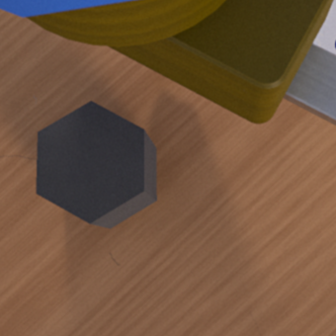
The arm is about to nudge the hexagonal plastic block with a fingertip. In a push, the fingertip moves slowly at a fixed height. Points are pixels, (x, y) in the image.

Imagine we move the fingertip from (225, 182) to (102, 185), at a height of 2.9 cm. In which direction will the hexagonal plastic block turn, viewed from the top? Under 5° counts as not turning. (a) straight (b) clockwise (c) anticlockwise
b
